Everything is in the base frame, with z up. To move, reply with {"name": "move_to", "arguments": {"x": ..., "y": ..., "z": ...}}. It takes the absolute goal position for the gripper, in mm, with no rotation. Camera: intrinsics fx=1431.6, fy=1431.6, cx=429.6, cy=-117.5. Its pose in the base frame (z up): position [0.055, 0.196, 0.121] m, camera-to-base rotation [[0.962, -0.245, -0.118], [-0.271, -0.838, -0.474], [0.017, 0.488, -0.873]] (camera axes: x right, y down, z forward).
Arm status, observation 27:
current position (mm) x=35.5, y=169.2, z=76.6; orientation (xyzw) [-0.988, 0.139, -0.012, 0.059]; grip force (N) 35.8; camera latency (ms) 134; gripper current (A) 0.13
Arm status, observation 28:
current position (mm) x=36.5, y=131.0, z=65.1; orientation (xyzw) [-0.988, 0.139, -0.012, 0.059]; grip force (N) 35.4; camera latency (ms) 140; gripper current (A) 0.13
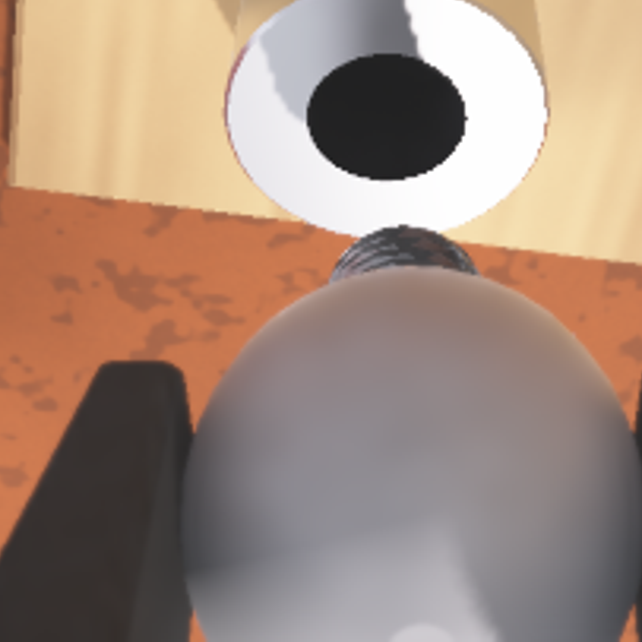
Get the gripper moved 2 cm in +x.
{"name": "move_to", "arguments": {"x": 56.5, "y": 131.0, "z": 65.1}}

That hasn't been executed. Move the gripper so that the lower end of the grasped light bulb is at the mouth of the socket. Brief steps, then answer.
Now at x=36.5, y=131.0, z=65.1
Move by x=0.8, y=7.4, z=-11.8
x: 36.5 + 0.8 = 37.3
y: 131.0 + 7.4 = 138.4
z: 65.1 - 11.8 = 53.3
So: {"name": "move_to", "arguments": {"x": 37.3, "y": 138.4, "z": 53.3}}

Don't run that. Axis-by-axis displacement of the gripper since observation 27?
x=1.0, y=-38.2, z=-11.5

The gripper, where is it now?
x=36.5, y=131.0, z=65.1
